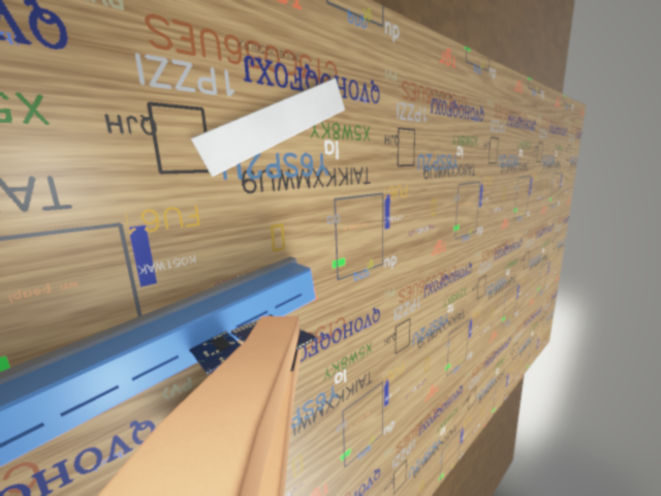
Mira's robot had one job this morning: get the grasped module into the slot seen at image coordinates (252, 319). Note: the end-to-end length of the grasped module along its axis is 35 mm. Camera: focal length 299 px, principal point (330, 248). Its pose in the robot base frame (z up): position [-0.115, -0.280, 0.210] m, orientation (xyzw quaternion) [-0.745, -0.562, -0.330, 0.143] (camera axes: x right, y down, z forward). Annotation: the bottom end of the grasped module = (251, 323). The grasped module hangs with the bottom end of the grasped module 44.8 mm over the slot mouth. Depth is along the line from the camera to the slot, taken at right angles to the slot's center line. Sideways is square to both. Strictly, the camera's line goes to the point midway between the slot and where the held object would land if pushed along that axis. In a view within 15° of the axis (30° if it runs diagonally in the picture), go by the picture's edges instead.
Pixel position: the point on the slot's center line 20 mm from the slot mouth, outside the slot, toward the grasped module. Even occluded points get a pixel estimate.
(267, 329)
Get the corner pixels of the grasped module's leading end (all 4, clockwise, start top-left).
(230, 330), (270, 314), (270, 316), (230, 333)
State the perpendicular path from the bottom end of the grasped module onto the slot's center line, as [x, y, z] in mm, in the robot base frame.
[24.4, 17.1, 0.0]
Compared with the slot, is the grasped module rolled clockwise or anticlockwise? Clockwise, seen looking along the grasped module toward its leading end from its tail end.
clockwise
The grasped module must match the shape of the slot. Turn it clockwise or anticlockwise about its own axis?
anticlockwise
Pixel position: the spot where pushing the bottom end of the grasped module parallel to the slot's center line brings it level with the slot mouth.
(218, 298)
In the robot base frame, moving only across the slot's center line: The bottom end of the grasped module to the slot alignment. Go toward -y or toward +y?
+y
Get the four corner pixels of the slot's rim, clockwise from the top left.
(235, 325), (267, 310), (267, 312), (236, 328)
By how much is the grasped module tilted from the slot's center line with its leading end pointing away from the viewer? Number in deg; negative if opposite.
-4
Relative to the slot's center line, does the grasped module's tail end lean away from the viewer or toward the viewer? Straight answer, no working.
away
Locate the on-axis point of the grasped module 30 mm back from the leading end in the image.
(289, 344)
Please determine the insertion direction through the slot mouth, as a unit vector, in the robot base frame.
[0.00, 0.00, -1.00]
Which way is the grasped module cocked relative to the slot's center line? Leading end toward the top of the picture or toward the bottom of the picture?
down
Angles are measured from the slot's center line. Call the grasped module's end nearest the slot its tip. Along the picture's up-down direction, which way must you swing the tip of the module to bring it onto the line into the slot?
Upward
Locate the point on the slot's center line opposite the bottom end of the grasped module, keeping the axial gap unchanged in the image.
(288, 345)
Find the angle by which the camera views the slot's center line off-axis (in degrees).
35 deg
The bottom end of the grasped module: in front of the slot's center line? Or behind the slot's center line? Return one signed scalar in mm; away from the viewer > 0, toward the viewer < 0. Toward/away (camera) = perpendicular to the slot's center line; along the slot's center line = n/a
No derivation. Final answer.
-29.7
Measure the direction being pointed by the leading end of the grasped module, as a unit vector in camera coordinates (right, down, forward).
[-0.73, -0.14, 0.66]
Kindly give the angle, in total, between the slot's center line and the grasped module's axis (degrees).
6 deg
